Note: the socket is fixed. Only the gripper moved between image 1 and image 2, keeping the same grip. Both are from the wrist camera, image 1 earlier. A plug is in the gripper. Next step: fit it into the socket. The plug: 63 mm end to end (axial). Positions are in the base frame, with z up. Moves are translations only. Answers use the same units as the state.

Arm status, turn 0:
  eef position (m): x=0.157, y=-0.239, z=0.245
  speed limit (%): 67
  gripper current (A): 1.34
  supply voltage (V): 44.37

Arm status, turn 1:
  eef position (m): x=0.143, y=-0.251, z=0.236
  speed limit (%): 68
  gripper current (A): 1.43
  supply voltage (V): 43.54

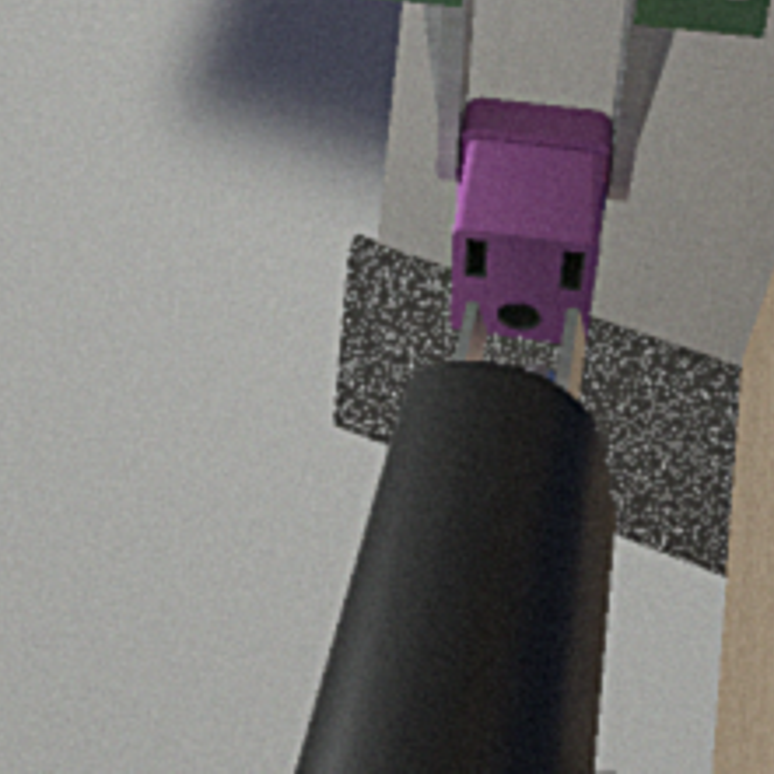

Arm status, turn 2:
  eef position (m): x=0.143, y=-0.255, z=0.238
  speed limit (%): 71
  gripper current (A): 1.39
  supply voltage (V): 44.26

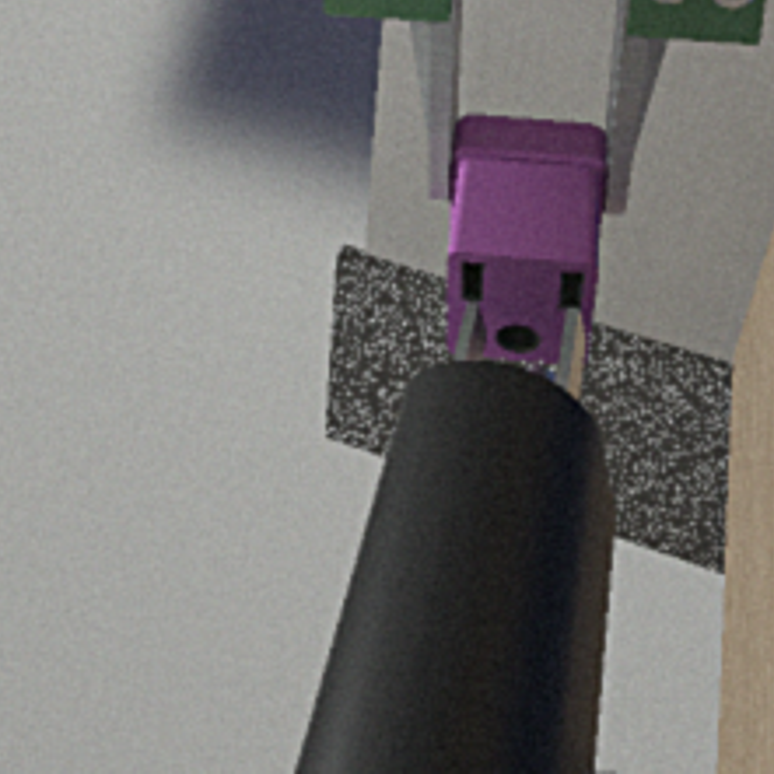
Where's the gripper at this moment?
x=0.143, y=-0.255, z=0.238
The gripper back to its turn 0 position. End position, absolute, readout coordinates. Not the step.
x=0.157, y=-0.239, z=0.245
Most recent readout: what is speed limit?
71%
